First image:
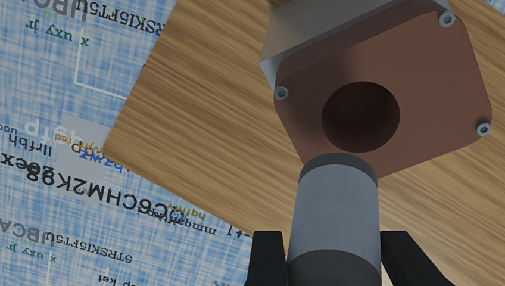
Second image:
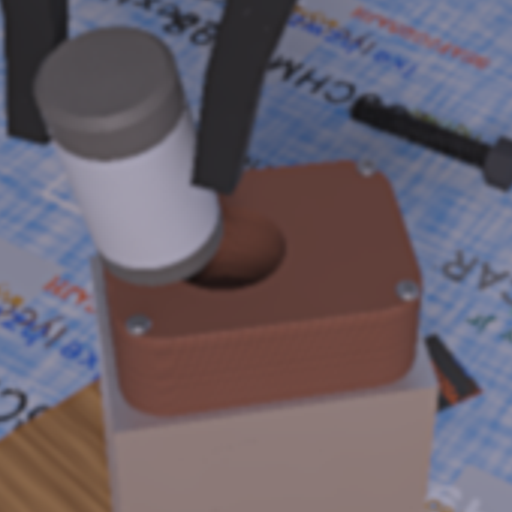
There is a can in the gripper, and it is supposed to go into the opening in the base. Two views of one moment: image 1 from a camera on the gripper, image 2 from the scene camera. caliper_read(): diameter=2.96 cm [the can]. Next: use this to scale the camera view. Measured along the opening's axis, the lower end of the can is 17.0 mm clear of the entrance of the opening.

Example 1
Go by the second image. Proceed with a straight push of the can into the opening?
Not yet. Swing the can's rear end 10 degrees right and 10 degrees farther from the camera, pivoting on its leading end. Shift the can 15 mm right and 14 mm farther from the camera. Then push it straight in.
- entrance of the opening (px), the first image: (360, 118)
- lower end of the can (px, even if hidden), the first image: (337, 179)
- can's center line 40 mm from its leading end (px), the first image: (333, 262)
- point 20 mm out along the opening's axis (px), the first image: (367, 139)
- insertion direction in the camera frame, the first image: [0.08, -0.44, 0.90]
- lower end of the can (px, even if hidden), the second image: (161, 238)
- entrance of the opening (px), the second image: (223, 247)
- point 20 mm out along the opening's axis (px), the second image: (222, 187)
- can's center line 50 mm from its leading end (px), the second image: (113, 99)
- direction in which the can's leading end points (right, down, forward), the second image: [0.02, 0.60, 0.80]
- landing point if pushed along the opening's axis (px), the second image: (164, 289)
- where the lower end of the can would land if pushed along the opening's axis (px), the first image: (334, 158)
